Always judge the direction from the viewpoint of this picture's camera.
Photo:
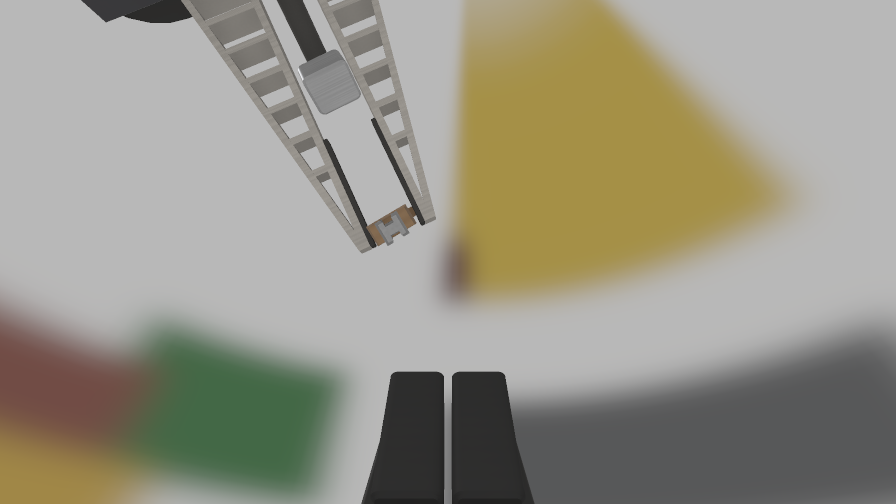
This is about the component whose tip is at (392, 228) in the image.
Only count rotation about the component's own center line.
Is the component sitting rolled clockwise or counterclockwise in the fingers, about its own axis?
counterclockwise
